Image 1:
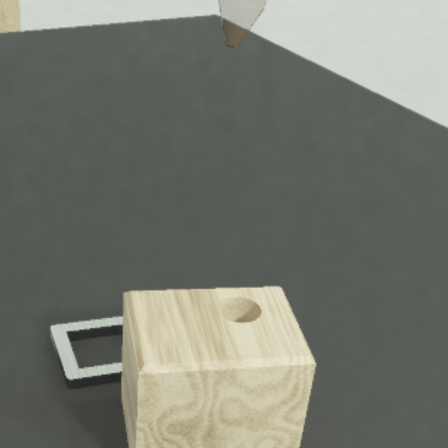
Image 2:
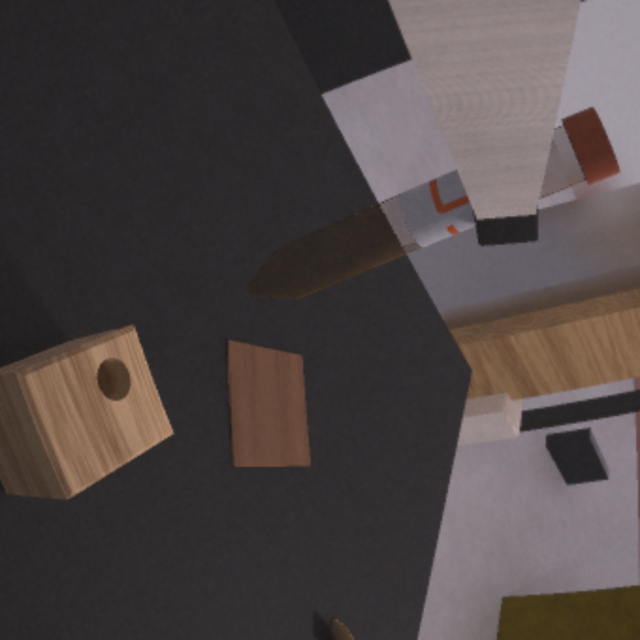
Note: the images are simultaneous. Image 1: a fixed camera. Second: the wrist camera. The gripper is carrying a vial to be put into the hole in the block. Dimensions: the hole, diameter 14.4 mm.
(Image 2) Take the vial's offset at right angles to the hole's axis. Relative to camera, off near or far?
Near

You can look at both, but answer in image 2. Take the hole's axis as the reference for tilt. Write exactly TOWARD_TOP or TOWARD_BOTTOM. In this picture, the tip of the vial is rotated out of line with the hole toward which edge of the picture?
TOWARD_BOTTOM

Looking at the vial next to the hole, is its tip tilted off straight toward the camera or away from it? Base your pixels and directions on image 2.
Its tip is tilted off toward the camera.

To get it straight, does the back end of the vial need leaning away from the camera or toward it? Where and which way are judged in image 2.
Toward the camera

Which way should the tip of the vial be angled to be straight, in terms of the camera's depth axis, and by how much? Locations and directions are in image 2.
Away from the camera, 9°

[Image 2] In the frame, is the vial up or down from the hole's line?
It's up from the line in the frame.

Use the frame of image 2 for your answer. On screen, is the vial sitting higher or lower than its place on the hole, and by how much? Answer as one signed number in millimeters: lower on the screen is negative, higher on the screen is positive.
+16 mm

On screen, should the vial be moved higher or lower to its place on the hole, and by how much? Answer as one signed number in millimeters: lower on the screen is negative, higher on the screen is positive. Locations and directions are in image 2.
-16 mm
